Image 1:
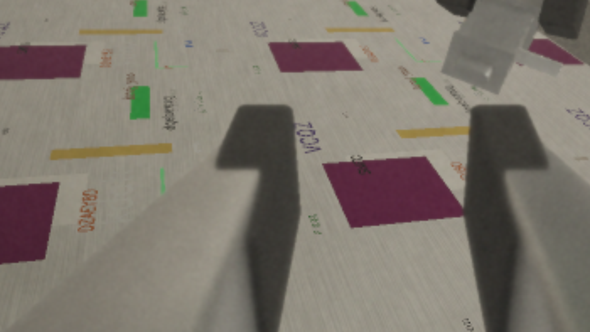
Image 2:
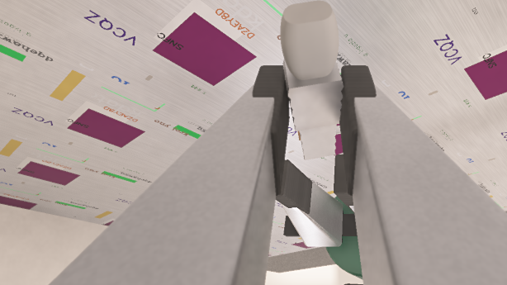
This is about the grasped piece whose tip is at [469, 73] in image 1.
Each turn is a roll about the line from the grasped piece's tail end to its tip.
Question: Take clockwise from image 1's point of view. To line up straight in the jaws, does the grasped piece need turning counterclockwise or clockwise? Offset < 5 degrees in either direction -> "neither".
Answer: Counterclockwise

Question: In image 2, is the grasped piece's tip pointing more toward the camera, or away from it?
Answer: Away

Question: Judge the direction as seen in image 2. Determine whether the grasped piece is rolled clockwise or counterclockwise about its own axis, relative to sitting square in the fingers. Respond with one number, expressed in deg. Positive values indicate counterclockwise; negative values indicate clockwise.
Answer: +10

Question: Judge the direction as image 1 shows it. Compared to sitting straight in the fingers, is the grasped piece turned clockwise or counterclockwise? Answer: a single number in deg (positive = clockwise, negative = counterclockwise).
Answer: +10

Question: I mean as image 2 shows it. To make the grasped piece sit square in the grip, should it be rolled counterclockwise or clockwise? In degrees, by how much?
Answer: 10 degrees clockwise
